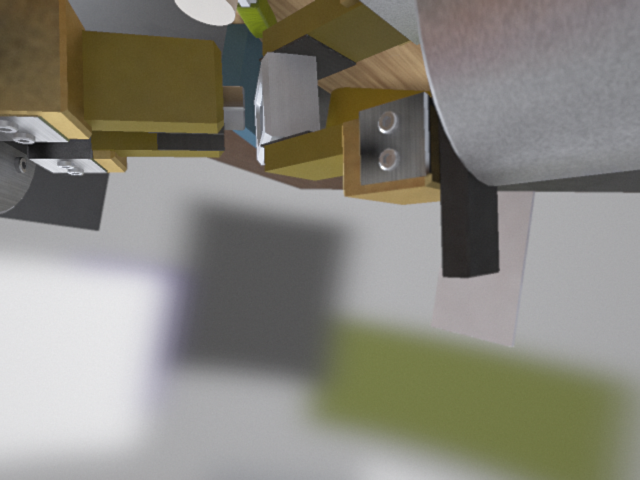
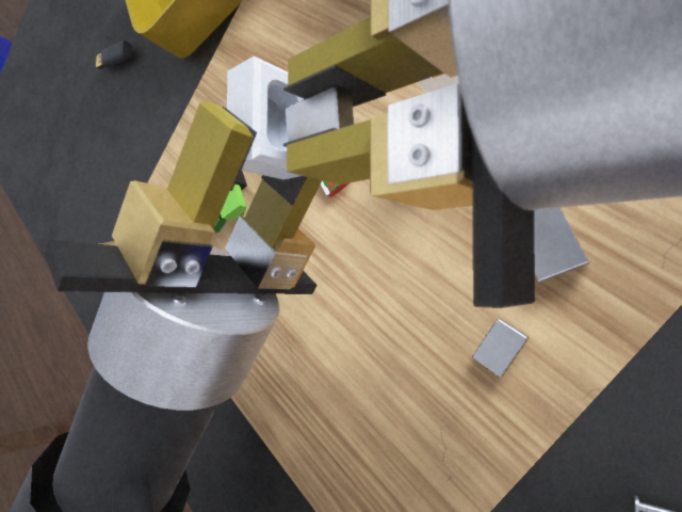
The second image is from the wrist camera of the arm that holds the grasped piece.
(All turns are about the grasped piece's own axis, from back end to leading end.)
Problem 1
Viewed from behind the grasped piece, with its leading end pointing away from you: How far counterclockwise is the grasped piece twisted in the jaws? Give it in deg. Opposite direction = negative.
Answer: 4
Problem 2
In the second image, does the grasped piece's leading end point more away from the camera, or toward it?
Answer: away
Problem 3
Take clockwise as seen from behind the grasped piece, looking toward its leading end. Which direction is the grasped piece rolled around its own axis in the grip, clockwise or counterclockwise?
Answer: counterclockwise
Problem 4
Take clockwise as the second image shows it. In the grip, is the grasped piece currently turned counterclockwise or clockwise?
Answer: counterclockwise
